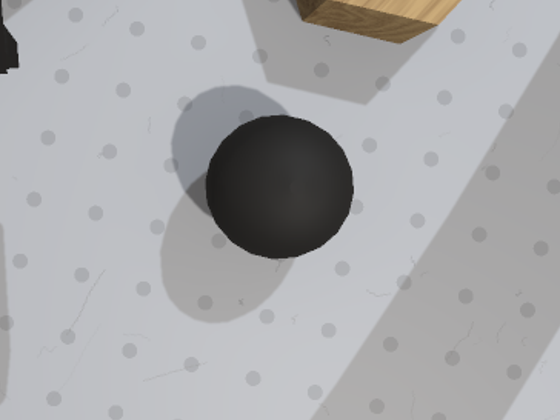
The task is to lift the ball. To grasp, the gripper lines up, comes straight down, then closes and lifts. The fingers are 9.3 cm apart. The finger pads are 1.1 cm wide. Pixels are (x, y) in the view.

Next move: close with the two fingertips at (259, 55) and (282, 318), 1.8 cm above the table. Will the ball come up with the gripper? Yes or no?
Yes
